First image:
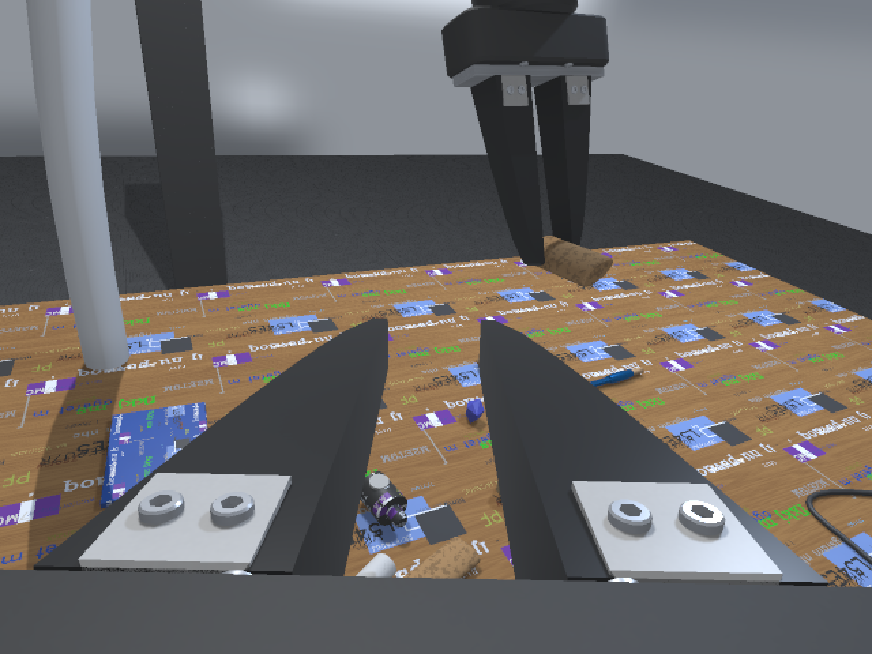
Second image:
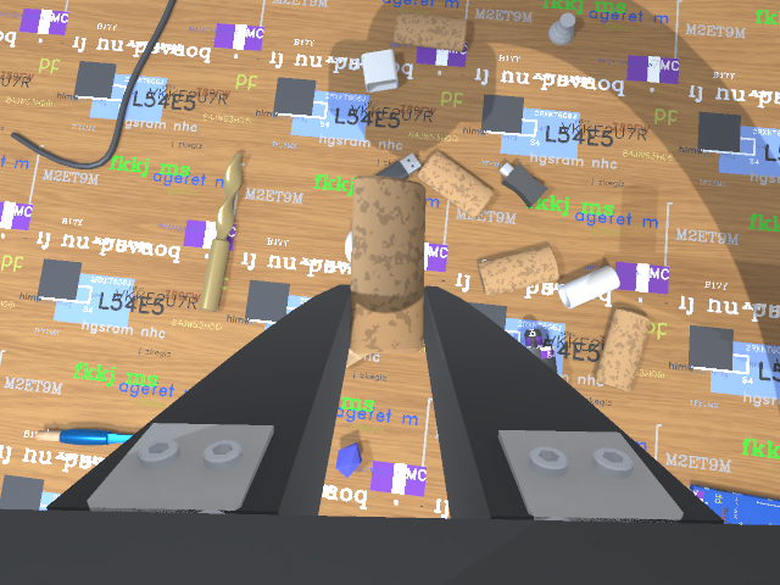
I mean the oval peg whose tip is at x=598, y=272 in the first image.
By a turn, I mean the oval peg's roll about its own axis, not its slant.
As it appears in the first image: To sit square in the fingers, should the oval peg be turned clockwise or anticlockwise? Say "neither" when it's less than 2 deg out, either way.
Clockwise
